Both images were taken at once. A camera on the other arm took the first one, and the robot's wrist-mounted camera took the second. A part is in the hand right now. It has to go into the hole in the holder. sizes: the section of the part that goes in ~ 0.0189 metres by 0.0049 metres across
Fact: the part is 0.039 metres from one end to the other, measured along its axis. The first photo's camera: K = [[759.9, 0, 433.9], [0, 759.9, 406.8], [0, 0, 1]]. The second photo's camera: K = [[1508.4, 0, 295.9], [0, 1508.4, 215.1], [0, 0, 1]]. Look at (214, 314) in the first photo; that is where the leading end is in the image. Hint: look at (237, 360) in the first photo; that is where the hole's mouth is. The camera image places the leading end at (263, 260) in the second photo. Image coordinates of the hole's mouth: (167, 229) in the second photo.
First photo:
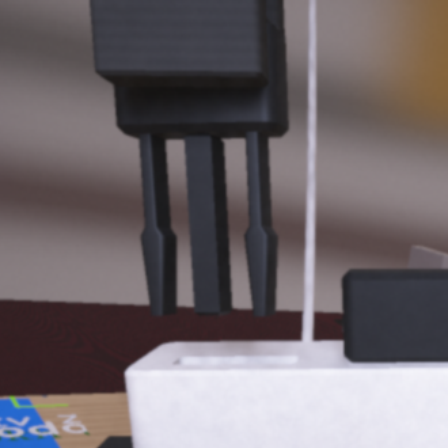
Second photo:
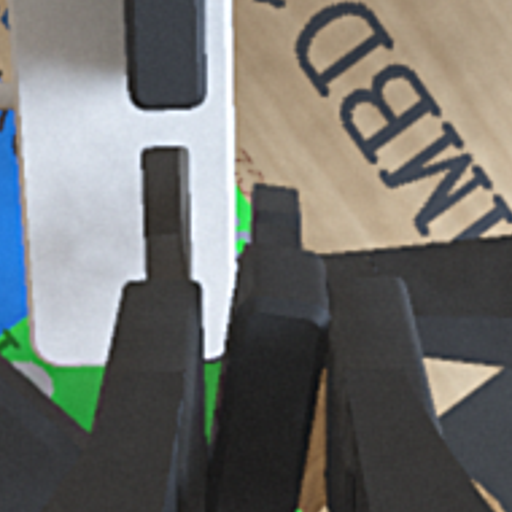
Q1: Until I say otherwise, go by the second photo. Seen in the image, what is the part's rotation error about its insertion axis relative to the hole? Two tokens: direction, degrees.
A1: clockwise 9
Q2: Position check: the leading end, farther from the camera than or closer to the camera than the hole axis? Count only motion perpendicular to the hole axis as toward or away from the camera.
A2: farther
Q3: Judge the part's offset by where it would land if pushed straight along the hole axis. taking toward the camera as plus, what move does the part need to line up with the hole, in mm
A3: +2.5 mm
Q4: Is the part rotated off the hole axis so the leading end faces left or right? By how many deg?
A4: right, 6°
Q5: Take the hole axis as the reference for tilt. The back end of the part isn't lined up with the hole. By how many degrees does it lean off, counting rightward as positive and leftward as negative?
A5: -6°
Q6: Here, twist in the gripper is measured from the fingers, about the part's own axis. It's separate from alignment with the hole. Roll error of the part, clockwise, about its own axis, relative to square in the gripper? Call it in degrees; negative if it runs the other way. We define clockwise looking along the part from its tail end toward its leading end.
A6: 9
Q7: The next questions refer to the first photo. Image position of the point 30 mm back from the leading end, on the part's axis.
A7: (202, 95)
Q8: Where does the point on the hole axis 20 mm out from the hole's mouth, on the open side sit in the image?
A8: (227, 232)
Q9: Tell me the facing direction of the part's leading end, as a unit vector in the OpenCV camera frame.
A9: [0.00, 0.98, 0.18]
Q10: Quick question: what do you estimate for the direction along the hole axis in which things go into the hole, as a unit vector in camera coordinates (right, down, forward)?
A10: [0.00, 0.96, 0.28]
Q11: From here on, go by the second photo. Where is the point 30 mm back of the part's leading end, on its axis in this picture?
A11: (265, 384)
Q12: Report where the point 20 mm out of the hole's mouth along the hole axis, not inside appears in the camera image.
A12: (177, 298)
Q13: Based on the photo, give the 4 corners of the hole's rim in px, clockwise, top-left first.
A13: (139, 146), (189, 144), (193, 308), (146, 311)
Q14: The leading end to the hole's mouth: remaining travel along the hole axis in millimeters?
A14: 8.9 mm
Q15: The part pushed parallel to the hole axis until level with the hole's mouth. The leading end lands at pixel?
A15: (255, 231)
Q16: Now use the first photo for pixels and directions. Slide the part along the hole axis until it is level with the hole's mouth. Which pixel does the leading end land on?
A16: (218, 374)
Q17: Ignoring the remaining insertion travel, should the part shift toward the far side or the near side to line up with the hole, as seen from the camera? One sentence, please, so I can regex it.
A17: It should shift toward the far side.
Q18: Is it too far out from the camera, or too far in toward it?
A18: Too far in toward the camera, 9.4 mm.
